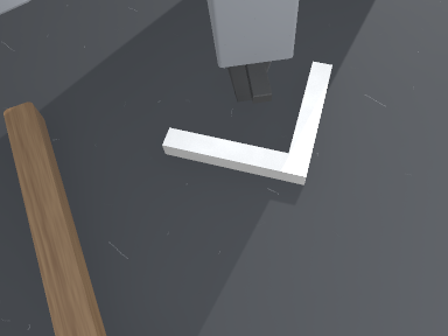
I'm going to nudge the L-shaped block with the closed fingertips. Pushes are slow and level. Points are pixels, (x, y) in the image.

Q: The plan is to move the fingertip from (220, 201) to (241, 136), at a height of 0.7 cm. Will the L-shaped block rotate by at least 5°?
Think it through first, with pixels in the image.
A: In the image, it goes mostly up.
The center of mass is at (271, 135).
The push's line passes left of the center of mass.
Pushing up, left of the center of mass, turns it clockwise.
Answer: Yes.
